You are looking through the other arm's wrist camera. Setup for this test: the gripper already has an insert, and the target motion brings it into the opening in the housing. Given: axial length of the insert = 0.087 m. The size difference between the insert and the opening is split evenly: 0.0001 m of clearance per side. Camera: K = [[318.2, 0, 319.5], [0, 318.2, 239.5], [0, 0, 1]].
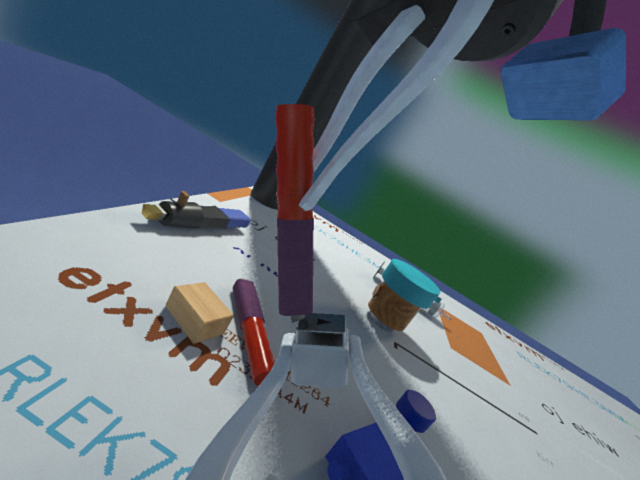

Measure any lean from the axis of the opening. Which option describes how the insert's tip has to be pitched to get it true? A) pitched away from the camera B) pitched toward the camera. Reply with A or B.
B
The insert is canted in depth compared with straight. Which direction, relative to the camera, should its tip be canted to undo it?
Toward the camera
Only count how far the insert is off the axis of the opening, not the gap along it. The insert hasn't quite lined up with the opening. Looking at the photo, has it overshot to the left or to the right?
It has overshot to the left.
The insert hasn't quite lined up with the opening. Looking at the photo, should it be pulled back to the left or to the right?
It should be pulled back to the right.
